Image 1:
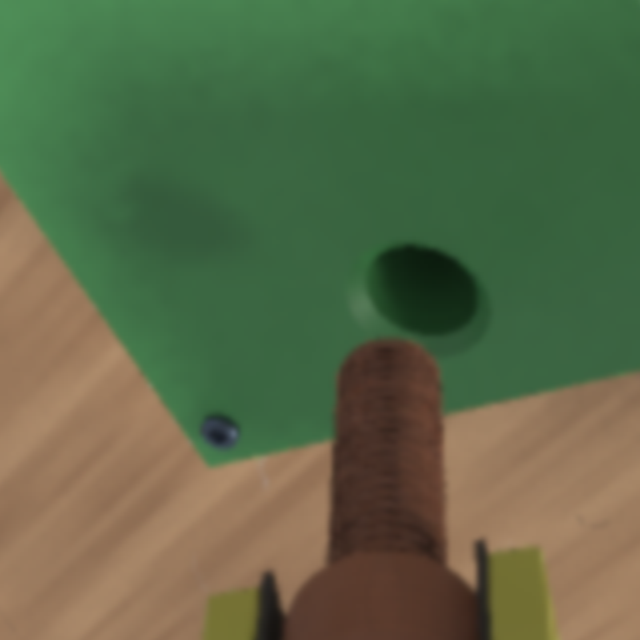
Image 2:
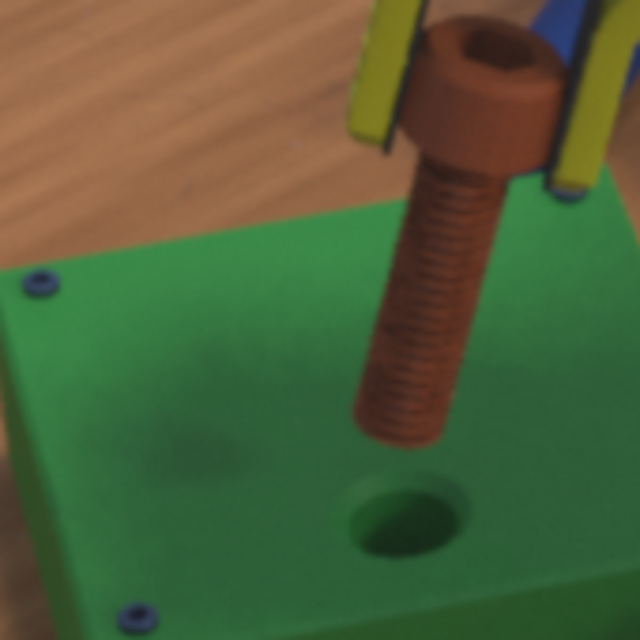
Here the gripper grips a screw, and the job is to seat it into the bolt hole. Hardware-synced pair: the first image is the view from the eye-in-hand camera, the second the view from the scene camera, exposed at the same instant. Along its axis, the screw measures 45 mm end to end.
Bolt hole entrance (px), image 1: [417, 301]
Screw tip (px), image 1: [389, 380]
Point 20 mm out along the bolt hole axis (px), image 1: [364, 443]
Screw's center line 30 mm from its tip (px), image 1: [386, 590]
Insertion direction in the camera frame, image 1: [0.25, -0.56, 0.79]
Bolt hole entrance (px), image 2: [402, 513]
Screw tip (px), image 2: [396, 424]
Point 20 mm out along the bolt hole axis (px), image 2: [389, 361]
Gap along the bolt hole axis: 11.7 mm
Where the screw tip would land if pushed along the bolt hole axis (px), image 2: [403, 512]
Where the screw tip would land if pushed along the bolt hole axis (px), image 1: [419, 300]

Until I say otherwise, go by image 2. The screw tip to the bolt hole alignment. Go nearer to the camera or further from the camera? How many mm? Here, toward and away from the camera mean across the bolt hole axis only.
Nearer, 0.1 mm

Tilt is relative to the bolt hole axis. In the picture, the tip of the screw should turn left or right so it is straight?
right

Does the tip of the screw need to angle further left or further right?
Further right

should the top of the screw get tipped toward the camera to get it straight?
yes
